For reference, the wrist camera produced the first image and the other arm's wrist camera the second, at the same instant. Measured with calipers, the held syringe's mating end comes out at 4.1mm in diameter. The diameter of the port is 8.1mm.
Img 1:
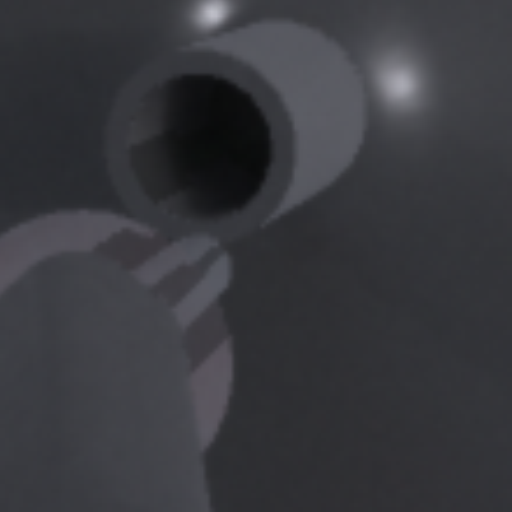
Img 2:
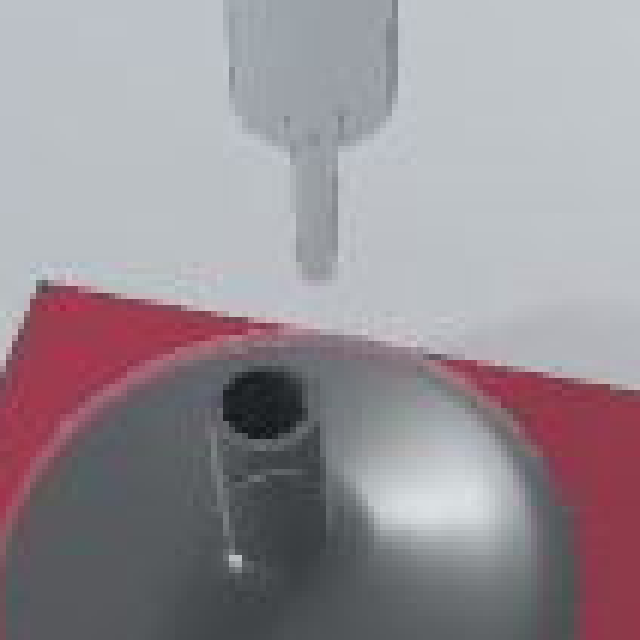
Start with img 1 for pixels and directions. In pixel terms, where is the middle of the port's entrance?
[199, 147]
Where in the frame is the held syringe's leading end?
[198, 267]
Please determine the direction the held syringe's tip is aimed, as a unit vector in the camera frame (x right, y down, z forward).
[0.27, -0.03, 0.96]
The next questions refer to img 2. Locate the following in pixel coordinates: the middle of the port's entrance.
[265, 403]
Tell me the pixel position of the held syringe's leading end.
[317, 268]
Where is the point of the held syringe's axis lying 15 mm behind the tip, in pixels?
[314, 152]
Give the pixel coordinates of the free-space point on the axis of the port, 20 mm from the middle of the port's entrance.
[249, 267]
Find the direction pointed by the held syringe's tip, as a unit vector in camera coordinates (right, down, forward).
[0.01, 0.58, 0.81]
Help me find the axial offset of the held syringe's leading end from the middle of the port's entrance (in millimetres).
18.2 mm
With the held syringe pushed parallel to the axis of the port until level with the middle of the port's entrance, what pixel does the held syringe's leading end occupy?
[326, 391]
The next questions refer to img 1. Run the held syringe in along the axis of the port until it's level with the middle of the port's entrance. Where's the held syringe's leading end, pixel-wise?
[276, 220]
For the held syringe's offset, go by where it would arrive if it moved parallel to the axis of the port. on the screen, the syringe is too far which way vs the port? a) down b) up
a
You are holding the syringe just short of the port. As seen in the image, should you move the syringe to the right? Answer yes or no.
No
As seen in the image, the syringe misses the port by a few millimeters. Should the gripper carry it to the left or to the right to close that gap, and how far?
To the left, 4.3 mm
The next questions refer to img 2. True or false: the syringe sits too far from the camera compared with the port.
True
